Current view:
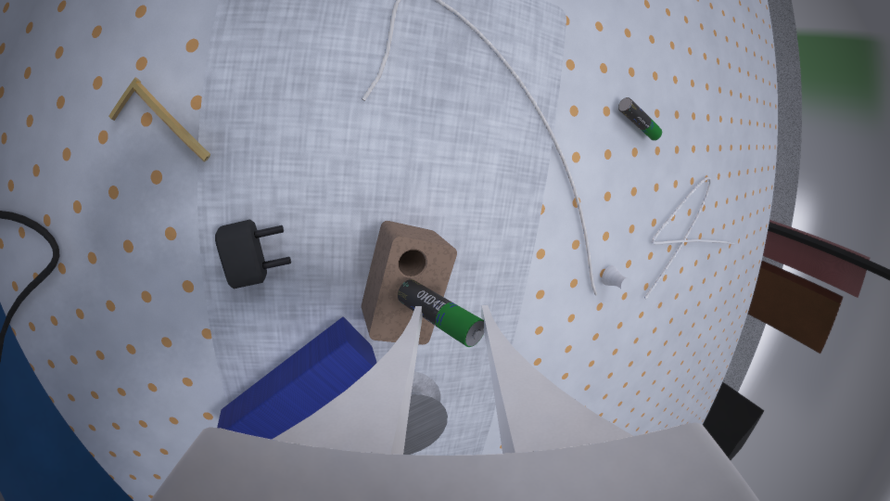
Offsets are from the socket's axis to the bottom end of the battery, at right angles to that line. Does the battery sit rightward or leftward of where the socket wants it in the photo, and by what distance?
Leftward, 4.1 mm

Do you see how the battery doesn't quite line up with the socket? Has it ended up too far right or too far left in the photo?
It's ended up too far left.

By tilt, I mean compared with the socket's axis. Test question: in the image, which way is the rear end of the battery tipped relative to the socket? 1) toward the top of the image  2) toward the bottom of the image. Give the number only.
2

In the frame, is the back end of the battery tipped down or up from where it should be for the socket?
down

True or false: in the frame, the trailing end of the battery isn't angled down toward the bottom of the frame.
False

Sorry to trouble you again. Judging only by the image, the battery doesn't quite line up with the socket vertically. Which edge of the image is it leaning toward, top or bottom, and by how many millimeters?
Bottom, 14.2 mm

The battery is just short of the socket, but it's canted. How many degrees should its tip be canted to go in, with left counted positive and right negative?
-23°

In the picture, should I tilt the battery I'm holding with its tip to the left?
No
